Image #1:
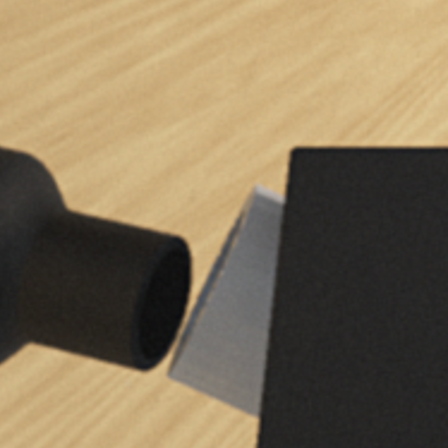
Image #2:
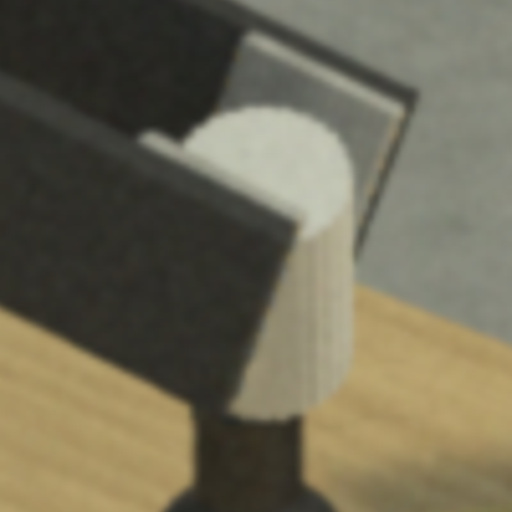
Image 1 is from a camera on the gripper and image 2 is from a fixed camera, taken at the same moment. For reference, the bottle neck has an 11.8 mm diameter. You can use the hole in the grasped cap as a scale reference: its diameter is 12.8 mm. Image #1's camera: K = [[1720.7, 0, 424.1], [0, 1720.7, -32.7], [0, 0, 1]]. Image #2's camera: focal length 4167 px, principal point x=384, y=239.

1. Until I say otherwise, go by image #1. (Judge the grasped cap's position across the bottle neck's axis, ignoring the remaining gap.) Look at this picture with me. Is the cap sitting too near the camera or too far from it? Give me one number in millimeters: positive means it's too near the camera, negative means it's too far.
+1.2 mm
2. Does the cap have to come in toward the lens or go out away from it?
out
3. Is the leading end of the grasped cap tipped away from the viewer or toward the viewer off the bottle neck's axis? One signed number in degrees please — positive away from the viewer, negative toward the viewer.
-24
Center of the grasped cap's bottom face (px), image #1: x=211, y=279
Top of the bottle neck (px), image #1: x=164, y=304
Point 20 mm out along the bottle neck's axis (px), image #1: x=386, y=358
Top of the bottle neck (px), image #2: x=247, y=394
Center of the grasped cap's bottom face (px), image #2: x=268, y=349
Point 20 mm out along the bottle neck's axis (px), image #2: x=245, y=221
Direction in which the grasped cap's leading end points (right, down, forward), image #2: [0.00, 0.60, 0.80]
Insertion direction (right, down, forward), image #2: [0.00, 0.89, 0.46]
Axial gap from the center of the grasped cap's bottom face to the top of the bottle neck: 4.0 mm
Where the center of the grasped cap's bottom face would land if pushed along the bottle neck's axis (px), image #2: x=269, y=383
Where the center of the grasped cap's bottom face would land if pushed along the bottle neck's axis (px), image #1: x=168, y=268
